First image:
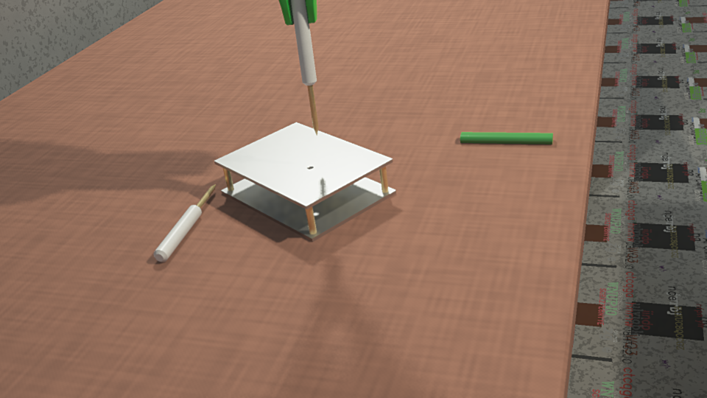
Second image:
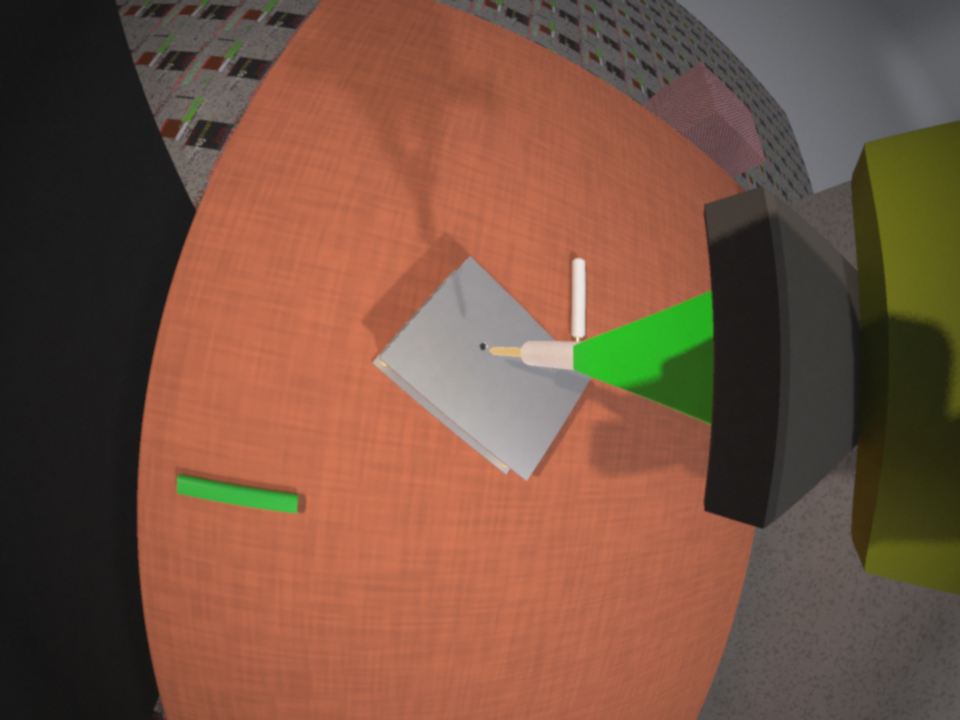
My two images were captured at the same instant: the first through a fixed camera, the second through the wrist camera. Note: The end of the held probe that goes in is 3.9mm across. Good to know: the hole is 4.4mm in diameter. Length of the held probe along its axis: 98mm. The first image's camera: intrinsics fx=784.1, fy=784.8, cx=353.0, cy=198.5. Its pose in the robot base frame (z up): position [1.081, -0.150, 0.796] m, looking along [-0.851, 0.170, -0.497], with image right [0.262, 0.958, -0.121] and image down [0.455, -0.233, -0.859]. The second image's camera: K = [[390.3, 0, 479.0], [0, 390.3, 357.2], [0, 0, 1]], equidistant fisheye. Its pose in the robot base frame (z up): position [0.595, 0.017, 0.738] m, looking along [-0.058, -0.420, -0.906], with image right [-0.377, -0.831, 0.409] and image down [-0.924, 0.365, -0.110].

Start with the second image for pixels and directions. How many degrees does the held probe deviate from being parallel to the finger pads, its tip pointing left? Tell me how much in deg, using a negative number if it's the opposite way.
1
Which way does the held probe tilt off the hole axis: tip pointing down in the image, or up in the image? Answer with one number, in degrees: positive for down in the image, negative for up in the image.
-9
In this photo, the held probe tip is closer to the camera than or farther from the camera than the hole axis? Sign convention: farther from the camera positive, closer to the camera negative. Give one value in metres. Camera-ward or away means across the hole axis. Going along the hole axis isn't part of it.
-0.0085
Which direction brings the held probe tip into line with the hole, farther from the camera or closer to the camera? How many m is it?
Farther, 0.0085 m
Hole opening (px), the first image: (310, 167)
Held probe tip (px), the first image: (316, 135)
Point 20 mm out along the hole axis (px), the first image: (306, 142)
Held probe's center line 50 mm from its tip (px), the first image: (307, 65)
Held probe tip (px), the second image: (489, 350)
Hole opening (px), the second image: (483, 346)
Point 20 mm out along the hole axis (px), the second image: (499, 341)
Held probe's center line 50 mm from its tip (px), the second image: (546, 353)
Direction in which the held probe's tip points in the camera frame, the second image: [-0.42, -0.04, 0.91]
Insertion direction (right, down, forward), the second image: [-0.41, 0.11, 0.91]
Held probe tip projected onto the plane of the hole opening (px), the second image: (471, 355)
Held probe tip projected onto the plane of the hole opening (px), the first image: (321, 163)
